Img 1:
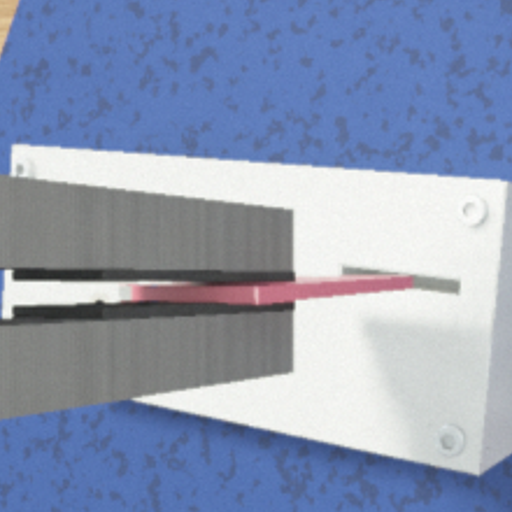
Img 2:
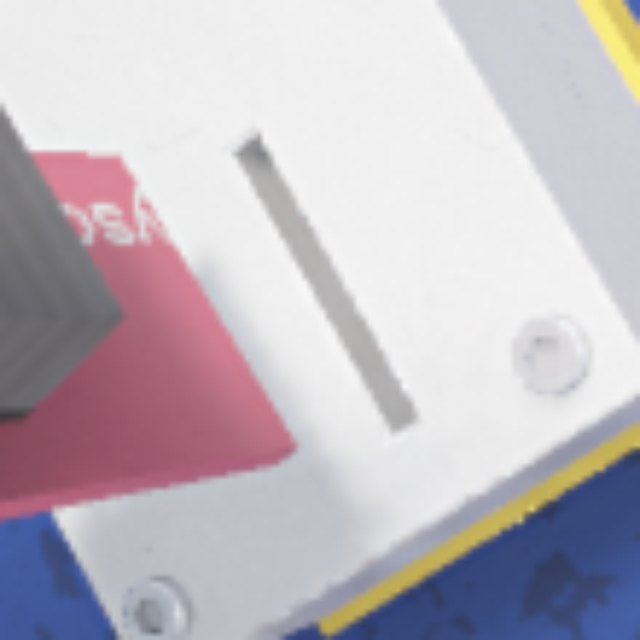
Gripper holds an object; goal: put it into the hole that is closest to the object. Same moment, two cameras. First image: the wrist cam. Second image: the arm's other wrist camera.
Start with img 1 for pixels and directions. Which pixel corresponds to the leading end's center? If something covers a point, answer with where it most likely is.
(352, 282)

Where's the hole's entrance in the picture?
(397, 280)

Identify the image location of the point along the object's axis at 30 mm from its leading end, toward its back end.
(197, 293)

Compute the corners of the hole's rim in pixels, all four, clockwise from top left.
(340, 265), (459, 280), (458, 295), (339, 279)

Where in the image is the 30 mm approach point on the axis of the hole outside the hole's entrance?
(290, 284)

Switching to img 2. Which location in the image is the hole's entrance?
(320, 285)

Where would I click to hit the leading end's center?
(199, 306)

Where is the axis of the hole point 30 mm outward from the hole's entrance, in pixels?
(37, 336)

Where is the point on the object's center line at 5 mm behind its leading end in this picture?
(146, 309)

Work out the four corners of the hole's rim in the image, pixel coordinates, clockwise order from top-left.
(228, 153), (252, 134), (415, 420), (389, 438)

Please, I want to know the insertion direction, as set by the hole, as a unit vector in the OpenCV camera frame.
[0.38, -0.10, 0.92]

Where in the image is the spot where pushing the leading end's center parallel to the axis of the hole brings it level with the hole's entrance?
(319, 284)

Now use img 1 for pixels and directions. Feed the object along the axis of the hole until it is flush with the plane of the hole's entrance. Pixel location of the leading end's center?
(397, 280)

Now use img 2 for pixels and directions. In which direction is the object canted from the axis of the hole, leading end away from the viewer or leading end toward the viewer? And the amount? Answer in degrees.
Toward, 4°

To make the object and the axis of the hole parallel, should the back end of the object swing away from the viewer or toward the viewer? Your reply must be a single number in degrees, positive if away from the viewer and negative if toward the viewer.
-4

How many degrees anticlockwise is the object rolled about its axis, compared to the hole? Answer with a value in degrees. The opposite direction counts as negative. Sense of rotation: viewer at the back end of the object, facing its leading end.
6

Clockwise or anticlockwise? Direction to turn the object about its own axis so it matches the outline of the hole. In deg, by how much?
Clockwise, 6°
